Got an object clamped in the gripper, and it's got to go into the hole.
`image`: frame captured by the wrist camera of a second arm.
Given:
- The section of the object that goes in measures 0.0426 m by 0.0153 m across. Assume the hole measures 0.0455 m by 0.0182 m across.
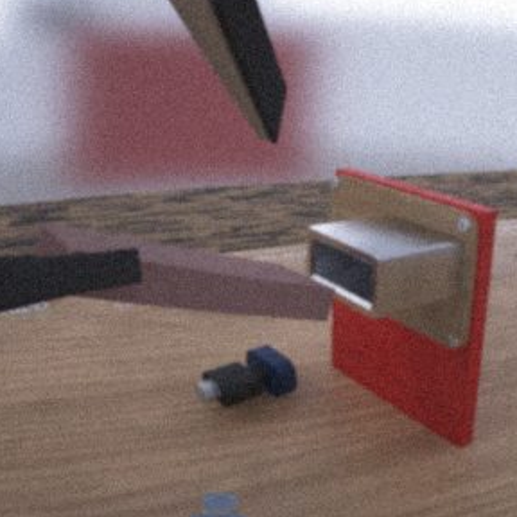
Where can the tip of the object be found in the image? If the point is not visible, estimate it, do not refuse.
(303, 291)

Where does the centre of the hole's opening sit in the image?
(338, 271)

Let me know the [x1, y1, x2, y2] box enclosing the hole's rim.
[312, 240, 369, 304]

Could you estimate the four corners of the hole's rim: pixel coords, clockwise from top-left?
(312, 240), (369, 266), (368, 304), (312, 274)

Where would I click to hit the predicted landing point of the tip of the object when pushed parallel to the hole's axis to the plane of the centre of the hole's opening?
(328, 286)

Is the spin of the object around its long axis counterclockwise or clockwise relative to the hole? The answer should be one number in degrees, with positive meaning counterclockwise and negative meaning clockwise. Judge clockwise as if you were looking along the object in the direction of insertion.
1

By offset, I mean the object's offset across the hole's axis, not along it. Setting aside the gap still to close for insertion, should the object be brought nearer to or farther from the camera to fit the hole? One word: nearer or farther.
nearer

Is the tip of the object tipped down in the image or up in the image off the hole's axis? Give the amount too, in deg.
Down, 15 deg

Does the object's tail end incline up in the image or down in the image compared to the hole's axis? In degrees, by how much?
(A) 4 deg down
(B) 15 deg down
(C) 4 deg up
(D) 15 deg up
D

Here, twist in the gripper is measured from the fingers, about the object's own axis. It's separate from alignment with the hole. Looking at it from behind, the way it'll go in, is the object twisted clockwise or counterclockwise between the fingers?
clockwise

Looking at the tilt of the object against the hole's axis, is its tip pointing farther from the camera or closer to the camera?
Farther

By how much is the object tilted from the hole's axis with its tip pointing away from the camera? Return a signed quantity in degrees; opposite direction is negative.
13
